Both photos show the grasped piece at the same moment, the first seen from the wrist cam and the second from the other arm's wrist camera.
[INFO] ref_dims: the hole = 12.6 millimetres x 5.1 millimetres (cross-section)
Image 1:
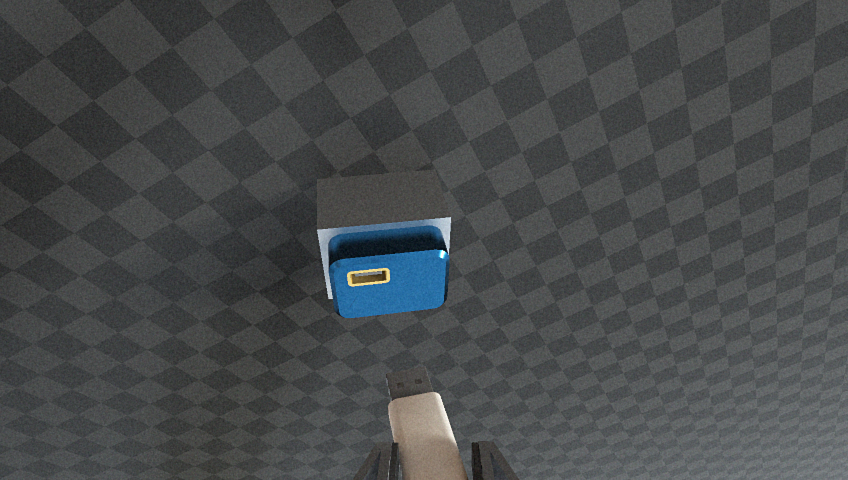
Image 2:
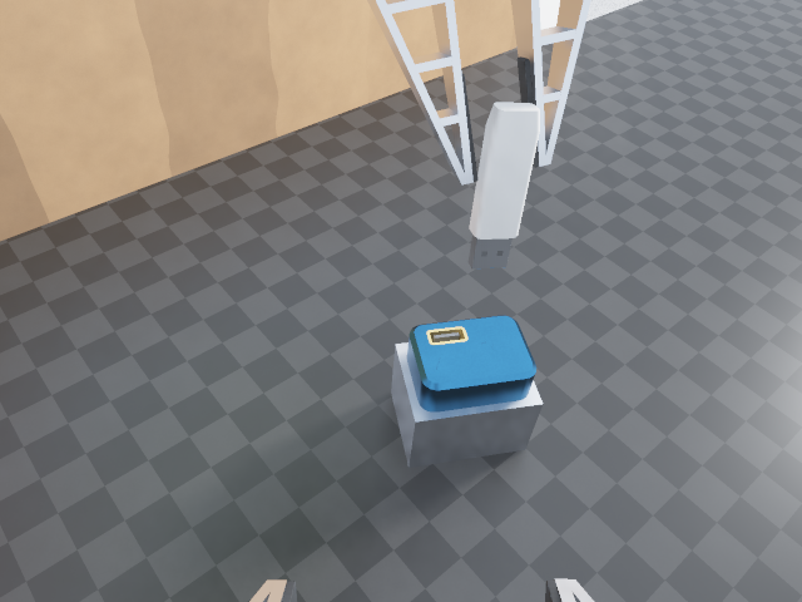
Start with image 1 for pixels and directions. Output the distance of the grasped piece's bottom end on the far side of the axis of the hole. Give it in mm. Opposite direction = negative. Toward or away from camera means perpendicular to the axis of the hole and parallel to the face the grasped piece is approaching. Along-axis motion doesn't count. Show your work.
Image 1: tip at [405, 374], hole at [368, 277]
Image 2: tip at [487, 265], hole at [447, 335]
Let g be the gap along the axis, d the offset away from image 1's camera, and s the offset to the right in image 1
s ≈ 7.7 mm
In image 1 it looks 30.3 mm out along the axis: 0.71 g + 0.71 d - 0.02 s = 30.3
In image 2 it looks 25.0 mm out along the axis: 0.65 g - 0.69 d + 0.32 s = 25.0
Solving: g = 38.9 mm, d = 4.0 mm
Final answer: 4.0
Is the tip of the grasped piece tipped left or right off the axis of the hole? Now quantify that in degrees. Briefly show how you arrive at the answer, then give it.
Tip at [405, 374]
30 mm back along its center line: [429, 460]
If it were straight, that would be at [421, 475]
The difference has a component of 8.9 px right
At about 3.99 px/mm, that's 8.9 / 3.99 = 2.2 mm
Its back end leans asin(2.2 / 30) = 4° that way, so its tip points left
Final answer: left, 4°
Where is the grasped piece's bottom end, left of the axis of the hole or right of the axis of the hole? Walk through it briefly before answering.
Tip at [405, 374], hole at [368, 277]
Gap along the axis ≈ 39.0 mm
Pushed straight in, it lands at [391, 282]
Its miss has a component of 21.7 px right
Scale that way ≈ 2.82 px/mm
Offset = 21.7 / 2.82 = 7.7 mm
Final answer: right
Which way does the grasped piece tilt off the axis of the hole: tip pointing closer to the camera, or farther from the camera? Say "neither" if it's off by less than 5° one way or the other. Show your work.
Tip at [405, 374]
30 mm back along its center line: [429, 460]
If it were straight, that would be at [421, 475]
The difference has a component of 10.6 px closer to the camera
At about 1.8 px/mm, that's 10.6 / 1.8 = 5.9 mm
Its back end leans asin(5.9 / 30) = 11° that way, so its tip points farther from the camera
Final answer: farther
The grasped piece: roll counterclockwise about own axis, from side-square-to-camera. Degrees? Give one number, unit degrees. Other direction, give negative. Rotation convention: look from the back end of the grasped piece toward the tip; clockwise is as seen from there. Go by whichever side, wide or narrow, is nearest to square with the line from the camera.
-9
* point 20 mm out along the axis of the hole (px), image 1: [373, 320]
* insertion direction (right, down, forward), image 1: [-0.16, -0.64, 0.75]
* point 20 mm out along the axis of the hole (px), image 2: [453, 298]
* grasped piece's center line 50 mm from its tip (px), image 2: [515, 115]
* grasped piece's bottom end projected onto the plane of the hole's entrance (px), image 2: [470, 341]
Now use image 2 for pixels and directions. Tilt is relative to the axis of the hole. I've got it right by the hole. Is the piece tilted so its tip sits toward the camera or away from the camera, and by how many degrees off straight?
Tip toward the camera, 12°
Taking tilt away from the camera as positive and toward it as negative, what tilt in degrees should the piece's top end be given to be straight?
-12°
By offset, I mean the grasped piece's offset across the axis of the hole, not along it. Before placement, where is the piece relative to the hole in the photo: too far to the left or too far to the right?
It's too far to the right.
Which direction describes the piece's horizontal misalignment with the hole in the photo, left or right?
Right
